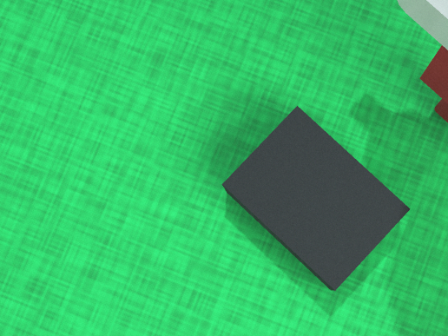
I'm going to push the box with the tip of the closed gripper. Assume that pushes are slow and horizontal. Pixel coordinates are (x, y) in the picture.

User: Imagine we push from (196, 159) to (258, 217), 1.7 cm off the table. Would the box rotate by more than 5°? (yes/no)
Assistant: yes
